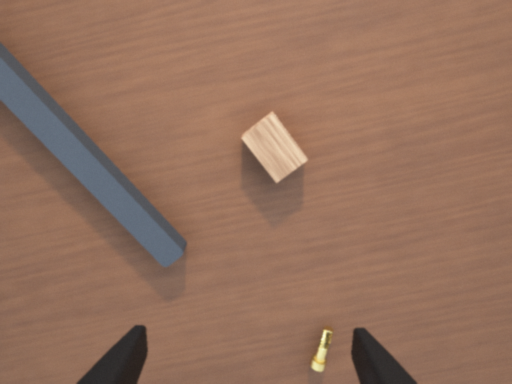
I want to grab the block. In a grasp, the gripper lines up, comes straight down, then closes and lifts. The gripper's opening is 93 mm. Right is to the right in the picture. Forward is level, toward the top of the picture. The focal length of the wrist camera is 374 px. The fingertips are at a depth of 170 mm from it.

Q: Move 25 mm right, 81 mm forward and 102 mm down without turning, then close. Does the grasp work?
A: Yes.
